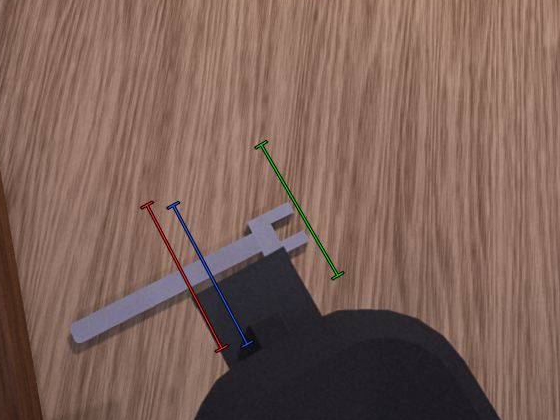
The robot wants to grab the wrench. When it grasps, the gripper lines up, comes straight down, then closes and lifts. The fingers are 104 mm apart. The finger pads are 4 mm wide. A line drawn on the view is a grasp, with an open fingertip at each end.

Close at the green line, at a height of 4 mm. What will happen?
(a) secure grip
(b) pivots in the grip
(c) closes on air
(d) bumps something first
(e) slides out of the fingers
c
